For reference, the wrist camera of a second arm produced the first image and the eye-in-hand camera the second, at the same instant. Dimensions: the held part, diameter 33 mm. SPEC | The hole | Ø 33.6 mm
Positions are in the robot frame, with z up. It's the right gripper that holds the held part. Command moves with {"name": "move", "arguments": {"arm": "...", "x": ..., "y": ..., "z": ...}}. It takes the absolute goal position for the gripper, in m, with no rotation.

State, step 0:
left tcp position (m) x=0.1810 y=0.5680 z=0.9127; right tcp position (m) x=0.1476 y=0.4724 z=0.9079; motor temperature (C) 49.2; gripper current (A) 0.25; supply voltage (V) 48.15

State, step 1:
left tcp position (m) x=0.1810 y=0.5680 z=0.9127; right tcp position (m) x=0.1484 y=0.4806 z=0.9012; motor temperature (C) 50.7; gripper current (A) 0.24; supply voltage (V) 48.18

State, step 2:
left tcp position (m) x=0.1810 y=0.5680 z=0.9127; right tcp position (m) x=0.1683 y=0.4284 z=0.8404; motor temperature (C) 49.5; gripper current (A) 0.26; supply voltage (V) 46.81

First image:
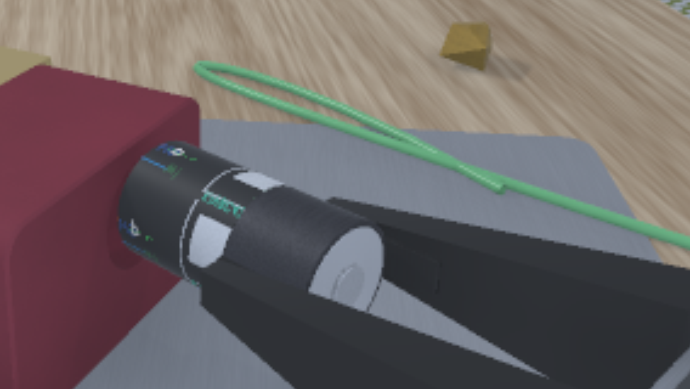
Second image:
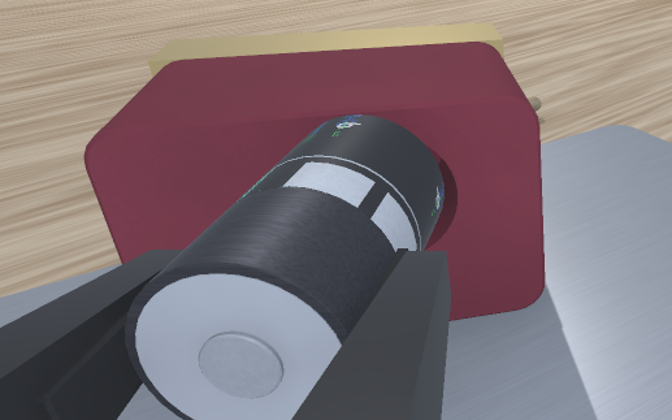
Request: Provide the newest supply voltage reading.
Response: 46.81 V
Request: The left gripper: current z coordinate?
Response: 0.9127 m
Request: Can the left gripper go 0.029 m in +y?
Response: {"name": "move", "arguments": {"arm": "left", "x": 0.1810, "y": 0.5970, "z": 0.9127}}
